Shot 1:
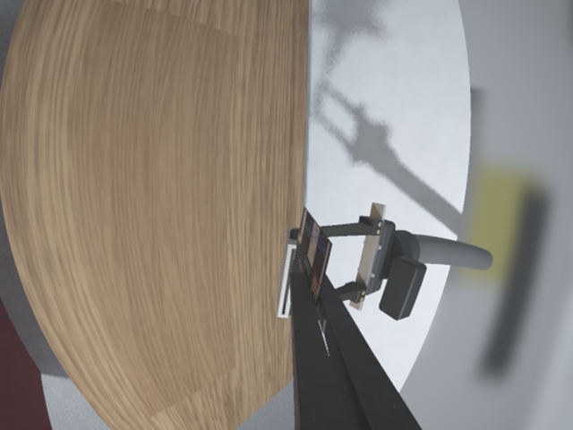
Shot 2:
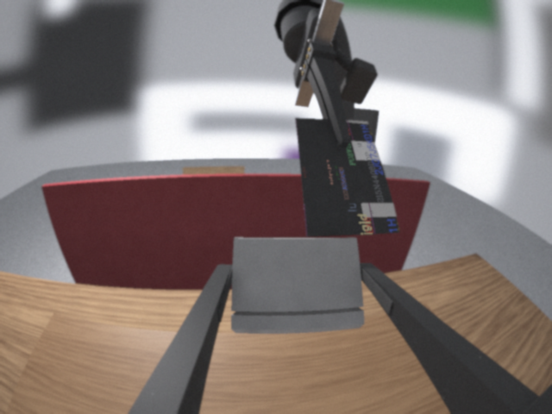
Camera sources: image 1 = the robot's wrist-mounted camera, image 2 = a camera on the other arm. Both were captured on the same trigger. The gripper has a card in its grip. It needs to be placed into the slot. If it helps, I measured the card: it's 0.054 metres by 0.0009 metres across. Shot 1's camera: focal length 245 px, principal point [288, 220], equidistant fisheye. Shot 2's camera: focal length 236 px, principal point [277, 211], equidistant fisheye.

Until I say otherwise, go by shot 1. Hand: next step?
Move the card 11.3 mm left and 30.2 mm away from the camera. Then slide it straight in.
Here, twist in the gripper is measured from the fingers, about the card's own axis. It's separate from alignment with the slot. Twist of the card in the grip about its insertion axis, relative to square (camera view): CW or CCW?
CW
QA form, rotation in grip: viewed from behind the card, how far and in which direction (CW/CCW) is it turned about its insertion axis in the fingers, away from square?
8° CW
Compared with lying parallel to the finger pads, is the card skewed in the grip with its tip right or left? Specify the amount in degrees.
0 degrees
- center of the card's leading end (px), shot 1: [297, 244]
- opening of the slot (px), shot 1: [288, 283]
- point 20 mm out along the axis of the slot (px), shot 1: [289, 296]
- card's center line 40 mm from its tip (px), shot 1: [303, 265]
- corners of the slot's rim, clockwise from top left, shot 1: [292, 248], [295, 249], [284, 314], [281, 314]
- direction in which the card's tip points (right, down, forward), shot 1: [-0.04, -0.20, 0.98]
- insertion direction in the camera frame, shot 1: [-0.04, -0.18, 0.98]
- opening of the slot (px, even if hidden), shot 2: [296, 240]
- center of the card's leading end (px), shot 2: [356, 234]
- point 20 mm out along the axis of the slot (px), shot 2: [294, 205]
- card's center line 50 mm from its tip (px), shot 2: [342, 158]
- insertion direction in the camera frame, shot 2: [0.01, 0.90, -0.43]
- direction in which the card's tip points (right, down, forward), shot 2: [0.03, 0.91, -0.42]
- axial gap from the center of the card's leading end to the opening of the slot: 2.3 mm
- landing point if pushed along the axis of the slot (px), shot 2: [356, 239]
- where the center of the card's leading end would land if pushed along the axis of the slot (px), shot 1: [297, 243]
